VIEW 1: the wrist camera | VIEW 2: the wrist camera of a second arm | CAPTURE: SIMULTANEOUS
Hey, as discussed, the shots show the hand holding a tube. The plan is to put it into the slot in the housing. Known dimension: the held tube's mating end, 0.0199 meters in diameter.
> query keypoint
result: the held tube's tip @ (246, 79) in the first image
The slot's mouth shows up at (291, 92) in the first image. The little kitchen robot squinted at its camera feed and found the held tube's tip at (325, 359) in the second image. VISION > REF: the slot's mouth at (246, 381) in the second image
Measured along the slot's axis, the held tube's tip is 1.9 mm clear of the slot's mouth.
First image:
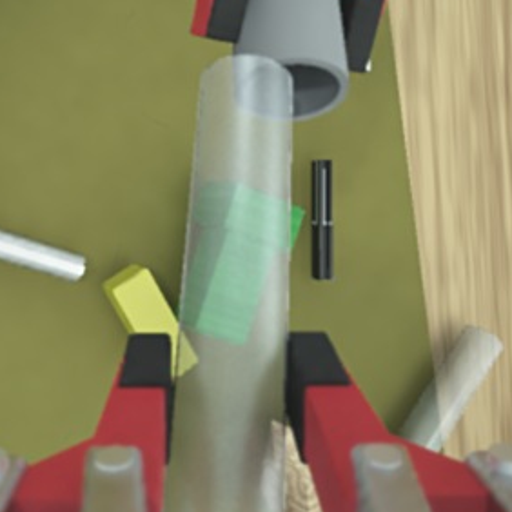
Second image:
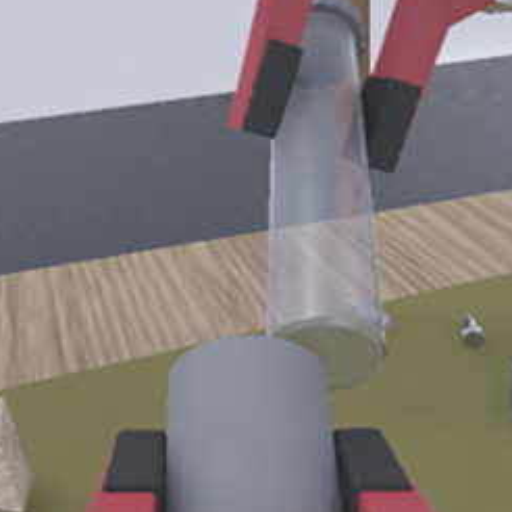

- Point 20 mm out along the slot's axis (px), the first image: (298, 170)
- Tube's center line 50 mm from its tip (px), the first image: (234, 303)
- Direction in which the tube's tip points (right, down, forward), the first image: [0.08, -0.89, 0.44]
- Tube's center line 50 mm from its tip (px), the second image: (318, 165)
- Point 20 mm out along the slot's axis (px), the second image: (241, 289)
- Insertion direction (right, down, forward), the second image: [-0.01, 0.75, -0.66]
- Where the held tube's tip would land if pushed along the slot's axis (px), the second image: (326, 368)
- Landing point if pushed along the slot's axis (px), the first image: (245, 72)
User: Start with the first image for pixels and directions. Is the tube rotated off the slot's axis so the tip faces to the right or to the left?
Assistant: Right
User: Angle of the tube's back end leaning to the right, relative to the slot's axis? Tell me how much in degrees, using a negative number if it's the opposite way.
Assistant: -5
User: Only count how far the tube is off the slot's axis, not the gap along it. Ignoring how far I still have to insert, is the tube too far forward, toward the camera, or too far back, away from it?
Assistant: It's too far forward.
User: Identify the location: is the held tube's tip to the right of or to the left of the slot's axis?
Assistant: Left
